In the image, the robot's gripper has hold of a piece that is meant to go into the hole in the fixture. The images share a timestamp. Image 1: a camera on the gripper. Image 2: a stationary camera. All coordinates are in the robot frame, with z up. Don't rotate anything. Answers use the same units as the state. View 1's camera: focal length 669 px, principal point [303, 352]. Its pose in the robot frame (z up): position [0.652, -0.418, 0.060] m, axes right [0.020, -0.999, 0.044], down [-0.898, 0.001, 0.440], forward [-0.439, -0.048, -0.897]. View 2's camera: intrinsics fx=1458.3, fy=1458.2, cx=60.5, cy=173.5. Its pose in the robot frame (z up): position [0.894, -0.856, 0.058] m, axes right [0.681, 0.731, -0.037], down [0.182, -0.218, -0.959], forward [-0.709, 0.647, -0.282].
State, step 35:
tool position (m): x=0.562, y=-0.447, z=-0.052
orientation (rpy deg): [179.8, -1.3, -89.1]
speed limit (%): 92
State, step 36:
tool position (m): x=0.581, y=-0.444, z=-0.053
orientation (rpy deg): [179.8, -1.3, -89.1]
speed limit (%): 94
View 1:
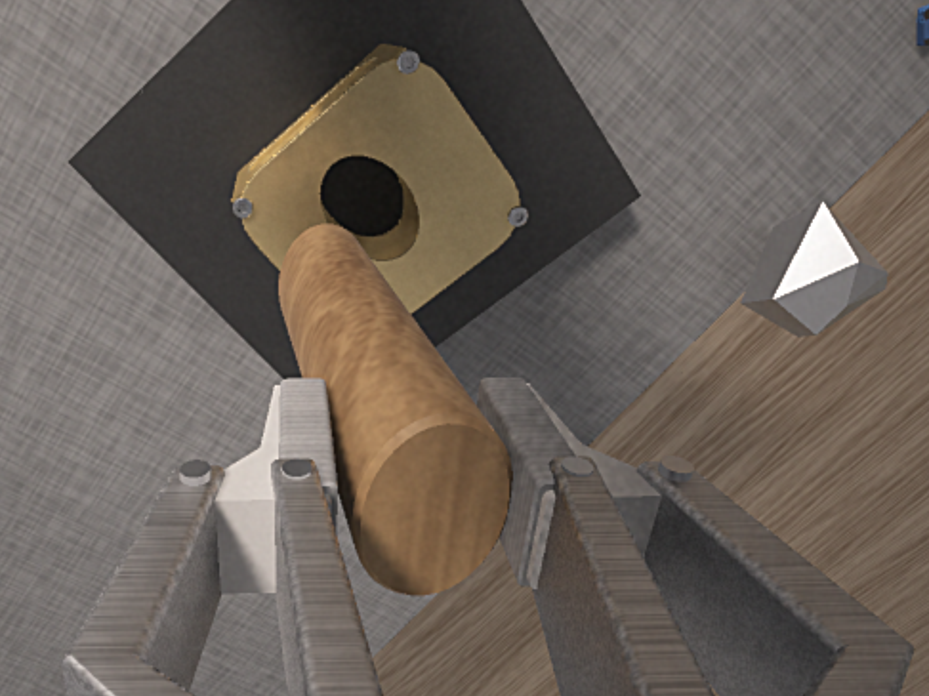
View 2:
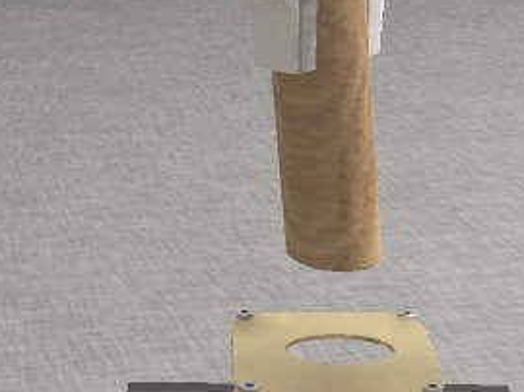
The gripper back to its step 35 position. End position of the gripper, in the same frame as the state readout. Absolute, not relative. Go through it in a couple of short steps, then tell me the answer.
Now at x=0.581, y=-0.444, z=-0.053
Move by x=-0.019, y=-0.003, z=0.001
x: 0.581 - 0.019 = 0.562
y: -0.444 - 0.003 = -0.447
z: -0.053 + 0.001 = -0.052
Final answer: x=0.562, y=-0.447, z=-0.052
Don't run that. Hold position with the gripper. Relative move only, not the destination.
x=0.000, y=0.000, z=0.000
